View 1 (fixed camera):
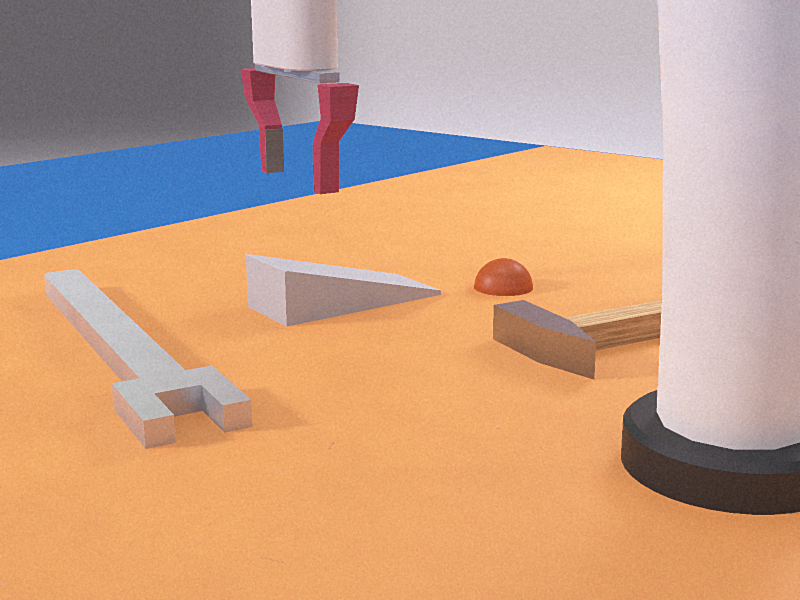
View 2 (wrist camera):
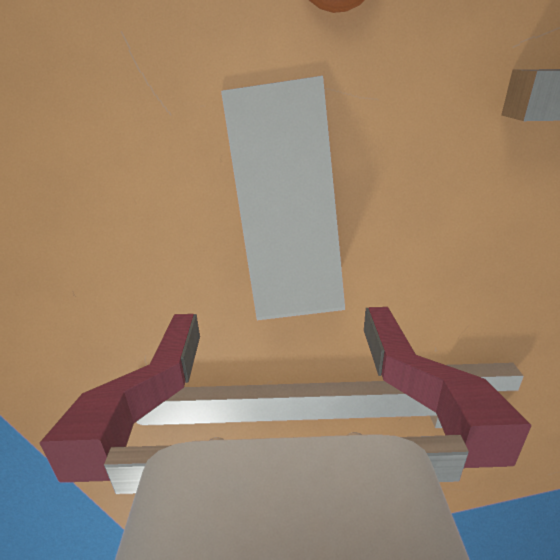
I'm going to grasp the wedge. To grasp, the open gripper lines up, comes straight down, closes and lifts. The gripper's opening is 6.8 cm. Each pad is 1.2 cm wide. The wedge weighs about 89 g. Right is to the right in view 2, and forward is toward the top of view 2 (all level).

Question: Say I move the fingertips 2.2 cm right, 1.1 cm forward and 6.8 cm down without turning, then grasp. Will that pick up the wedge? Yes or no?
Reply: No

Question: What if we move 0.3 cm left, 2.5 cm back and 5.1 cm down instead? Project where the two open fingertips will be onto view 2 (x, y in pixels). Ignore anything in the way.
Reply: (211, 306) and (334, 302)

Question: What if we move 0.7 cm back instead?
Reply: (200, 338) and (362, 332)
